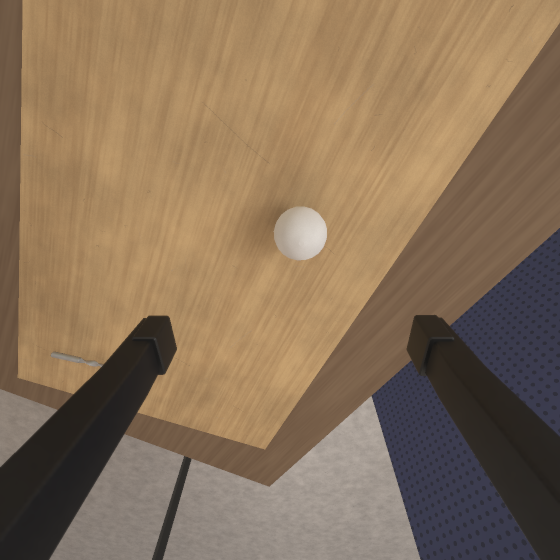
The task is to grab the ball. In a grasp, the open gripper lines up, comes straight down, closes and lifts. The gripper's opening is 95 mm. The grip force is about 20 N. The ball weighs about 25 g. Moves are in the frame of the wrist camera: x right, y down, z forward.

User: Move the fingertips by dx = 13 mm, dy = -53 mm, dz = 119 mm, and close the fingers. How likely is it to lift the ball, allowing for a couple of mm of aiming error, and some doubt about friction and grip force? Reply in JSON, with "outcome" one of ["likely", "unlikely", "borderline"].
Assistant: {"outcome": "borderline"}

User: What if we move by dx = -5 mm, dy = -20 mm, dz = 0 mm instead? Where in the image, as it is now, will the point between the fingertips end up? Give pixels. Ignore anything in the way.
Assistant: [278, 283]

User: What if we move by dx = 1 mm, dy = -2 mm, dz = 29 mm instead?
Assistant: [291, 318]
